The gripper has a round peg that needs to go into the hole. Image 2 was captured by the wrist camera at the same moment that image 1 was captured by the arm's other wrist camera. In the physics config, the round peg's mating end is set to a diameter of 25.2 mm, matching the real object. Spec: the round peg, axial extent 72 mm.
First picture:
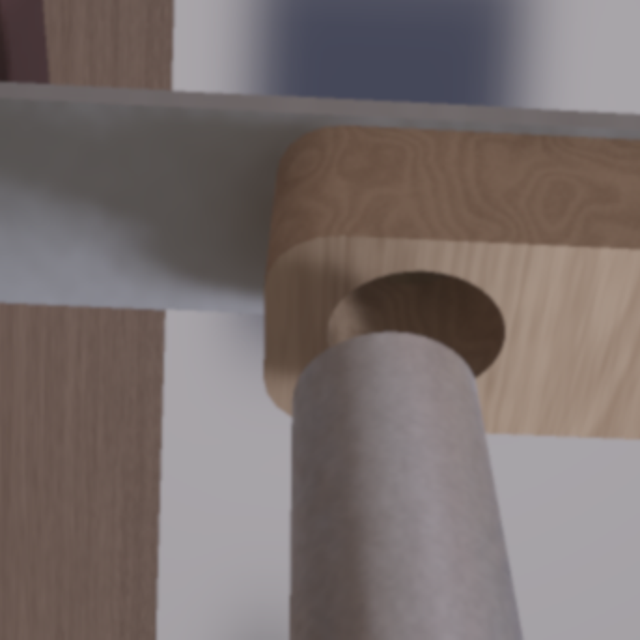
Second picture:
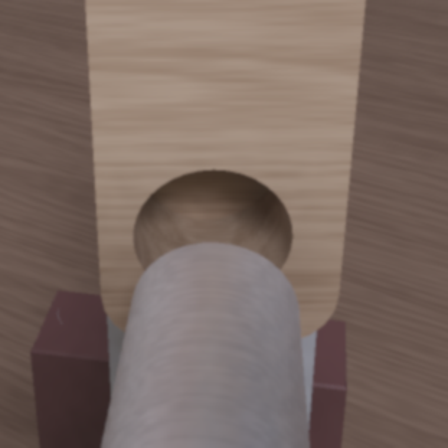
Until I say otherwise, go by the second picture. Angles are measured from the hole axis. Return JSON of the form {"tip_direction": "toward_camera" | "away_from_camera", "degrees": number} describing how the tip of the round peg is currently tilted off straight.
{"tip_direction": "away_from_camera", "degrees": 3}

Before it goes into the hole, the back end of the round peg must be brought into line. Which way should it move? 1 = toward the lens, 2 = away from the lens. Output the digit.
2

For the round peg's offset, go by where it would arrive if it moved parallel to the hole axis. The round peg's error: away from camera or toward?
Away from the camera.

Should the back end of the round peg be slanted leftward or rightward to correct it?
It should be slanted rightward.

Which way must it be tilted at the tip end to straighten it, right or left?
left
